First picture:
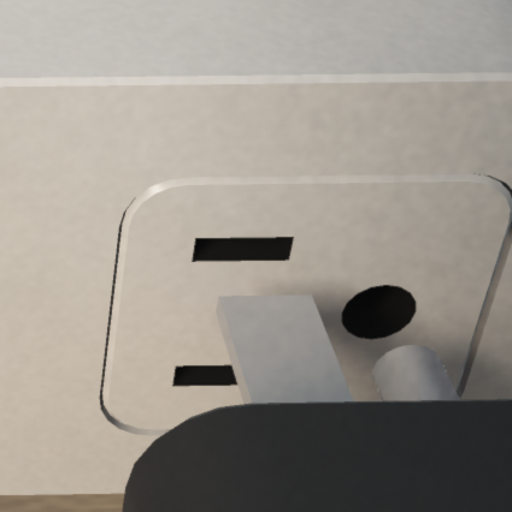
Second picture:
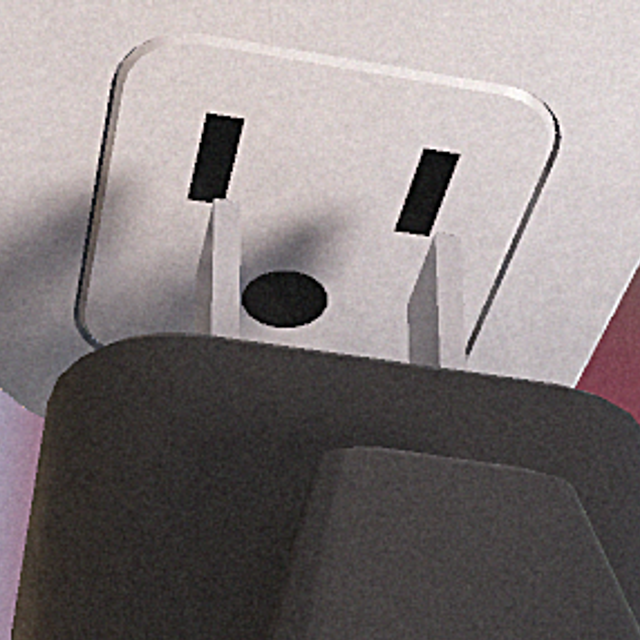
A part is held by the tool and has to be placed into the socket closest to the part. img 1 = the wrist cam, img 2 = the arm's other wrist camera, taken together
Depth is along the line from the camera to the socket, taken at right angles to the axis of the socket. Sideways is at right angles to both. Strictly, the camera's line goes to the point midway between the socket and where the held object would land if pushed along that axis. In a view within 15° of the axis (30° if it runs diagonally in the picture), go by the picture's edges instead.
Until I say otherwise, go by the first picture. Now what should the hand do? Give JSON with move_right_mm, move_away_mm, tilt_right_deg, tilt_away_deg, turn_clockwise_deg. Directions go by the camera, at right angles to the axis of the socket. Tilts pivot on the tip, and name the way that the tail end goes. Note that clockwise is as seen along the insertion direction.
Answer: {"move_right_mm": -0.1, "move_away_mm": 0.2, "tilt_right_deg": 0, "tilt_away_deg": 0, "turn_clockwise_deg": 0}
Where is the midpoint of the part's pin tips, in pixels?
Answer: [321, 365]
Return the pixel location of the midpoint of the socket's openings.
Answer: [299, 313]
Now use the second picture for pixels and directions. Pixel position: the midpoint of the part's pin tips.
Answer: [308, 308]
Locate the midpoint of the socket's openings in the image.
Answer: [304, 236]
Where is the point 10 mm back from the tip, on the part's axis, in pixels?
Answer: [308, 444]
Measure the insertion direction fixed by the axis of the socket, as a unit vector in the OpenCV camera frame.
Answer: [-0.01, -0.91, 0.43]
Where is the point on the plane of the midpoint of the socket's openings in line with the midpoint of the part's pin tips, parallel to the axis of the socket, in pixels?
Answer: [308, 237]
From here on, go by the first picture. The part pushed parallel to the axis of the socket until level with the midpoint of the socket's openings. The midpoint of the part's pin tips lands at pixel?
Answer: [300, 311]
